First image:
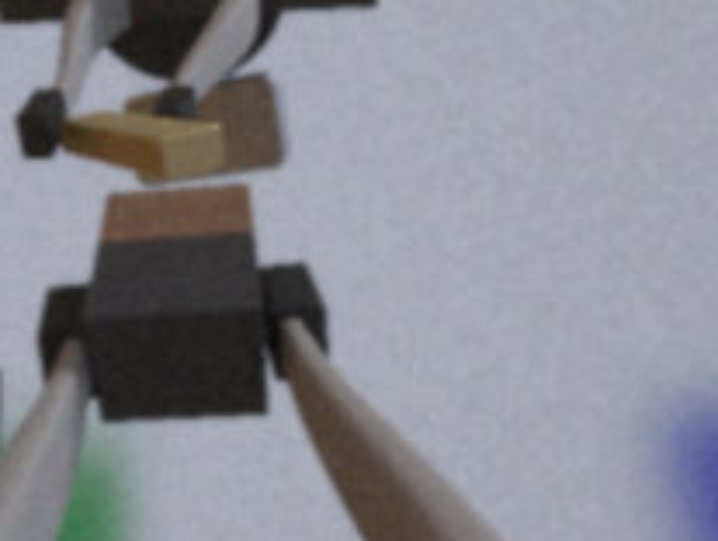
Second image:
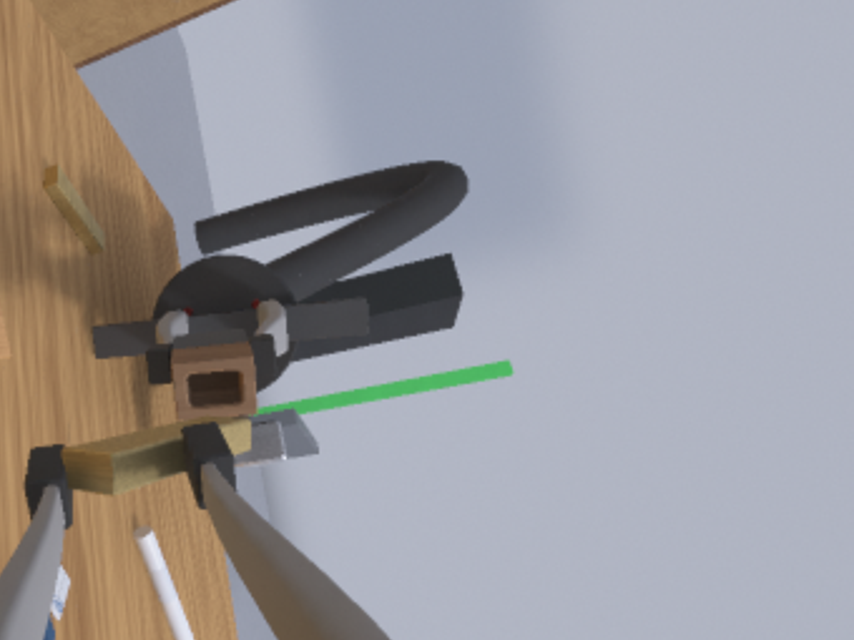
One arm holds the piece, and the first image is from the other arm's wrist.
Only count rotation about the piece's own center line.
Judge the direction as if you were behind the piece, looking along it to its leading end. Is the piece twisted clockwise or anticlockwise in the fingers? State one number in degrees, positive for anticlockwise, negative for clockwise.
-8
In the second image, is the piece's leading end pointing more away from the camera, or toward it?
away
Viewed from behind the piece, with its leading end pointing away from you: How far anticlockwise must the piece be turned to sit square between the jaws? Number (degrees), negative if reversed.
8
